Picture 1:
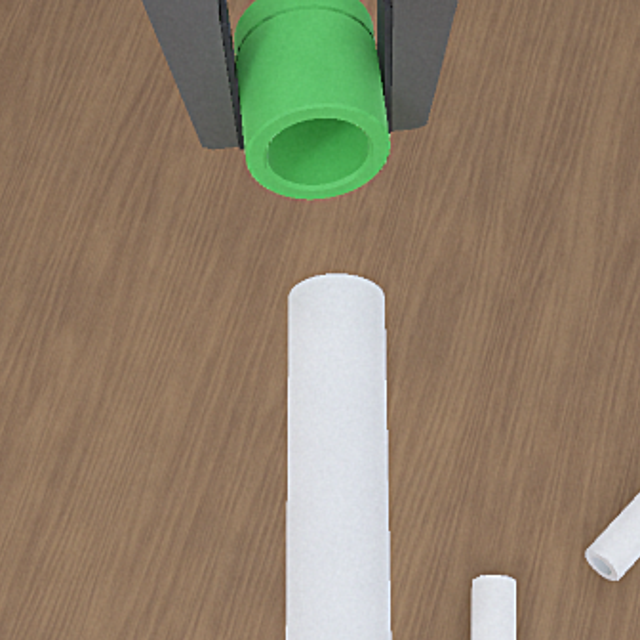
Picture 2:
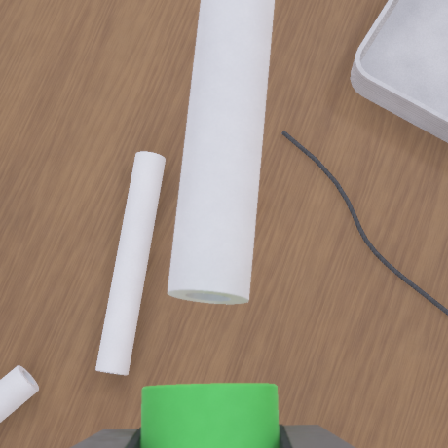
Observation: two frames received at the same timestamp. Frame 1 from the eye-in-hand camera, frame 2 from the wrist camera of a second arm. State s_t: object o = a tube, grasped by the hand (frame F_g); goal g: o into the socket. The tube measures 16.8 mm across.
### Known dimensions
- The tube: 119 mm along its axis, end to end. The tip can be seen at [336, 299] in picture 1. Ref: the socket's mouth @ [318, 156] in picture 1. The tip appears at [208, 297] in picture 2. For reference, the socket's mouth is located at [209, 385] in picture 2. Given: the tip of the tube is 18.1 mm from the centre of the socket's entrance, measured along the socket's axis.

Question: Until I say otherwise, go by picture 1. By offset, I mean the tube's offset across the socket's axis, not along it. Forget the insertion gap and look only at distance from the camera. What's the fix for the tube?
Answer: Move it toward the camera.
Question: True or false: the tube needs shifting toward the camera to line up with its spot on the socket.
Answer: True
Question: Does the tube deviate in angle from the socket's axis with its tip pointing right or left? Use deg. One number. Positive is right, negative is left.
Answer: 6
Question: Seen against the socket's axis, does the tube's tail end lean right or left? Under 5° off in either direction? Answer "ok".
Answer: left
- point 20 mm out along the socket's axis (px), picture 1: [332, 263]
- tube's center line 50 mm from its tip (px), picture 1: [338, 577]
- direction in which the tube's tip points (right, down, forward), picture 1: [-0.01, -0.96, 0.26]
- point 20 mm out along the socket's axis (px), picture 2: [208, 274]
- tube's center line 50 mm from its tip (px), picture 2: [230, 74]
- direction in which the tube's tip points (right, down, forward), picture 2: [-0.09, 0.97, -0.25]
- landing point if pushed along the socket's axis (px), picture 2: [208, 388]
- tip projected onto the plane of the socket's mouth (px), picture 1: [325, 209]
